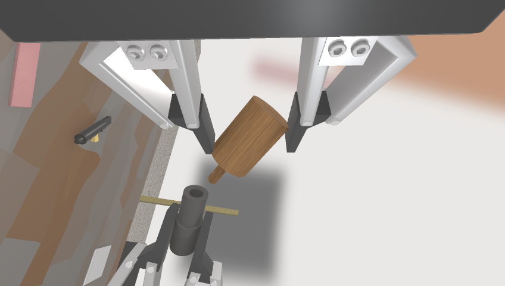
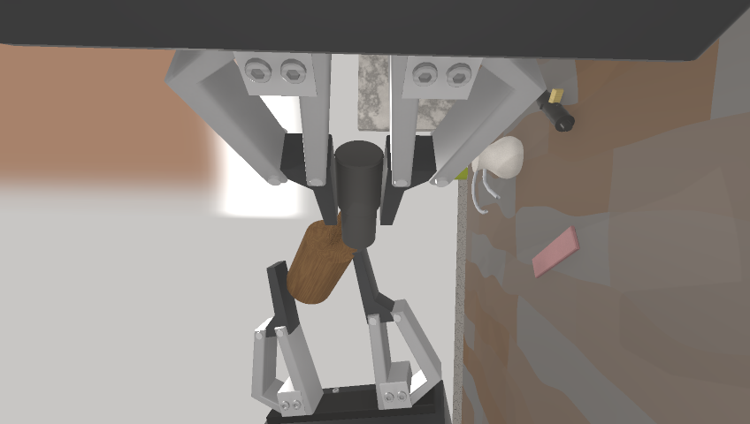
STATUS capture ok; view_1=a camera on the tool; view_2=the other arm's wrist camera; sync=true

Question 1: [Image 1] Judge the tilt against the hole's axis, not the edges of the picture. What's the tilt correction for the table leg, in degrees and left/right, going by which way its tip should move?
22° right

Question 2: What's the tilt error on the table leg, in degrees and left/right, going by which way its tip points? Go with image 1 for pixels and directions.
22° left

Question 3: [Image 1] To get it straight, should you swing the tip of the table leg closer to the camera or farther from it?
closer

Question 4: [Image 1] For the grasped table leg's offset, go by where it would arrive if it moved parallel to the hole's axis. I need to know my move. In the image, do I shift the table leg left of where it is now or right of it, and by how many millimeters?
Left of it, 8.6 mm

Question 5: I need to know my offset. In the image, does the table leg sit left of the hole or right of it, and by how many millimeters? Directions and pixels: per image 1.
Right of it, 8.6 mm

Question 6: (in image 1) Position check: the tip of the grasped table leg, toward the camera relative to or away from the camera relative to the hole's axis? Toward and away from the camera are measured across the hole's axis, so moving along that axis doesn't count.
away
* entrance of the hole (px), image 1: (196, 192)
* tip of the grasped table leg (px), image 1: (211, 180)
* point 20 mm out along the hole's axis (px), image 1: (202, 168)
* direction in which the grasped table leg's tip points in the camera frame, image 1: [-0.63, 0.71, 0.32]
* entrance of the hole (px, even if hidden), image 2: (358, 236)
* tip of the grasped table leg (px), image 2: (345, 215)
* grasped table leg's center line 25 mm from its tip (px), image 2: (331, 242)
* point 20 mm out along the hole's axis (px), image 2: (358, 259)
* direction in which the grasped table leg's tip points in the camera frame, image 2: [0.40, -0.67, -0.62]
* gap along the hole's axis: 1.5 mm
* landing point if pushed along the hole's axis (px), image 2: (345, 213)
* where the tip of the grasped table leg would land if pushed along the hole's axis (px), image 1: (211, 182)
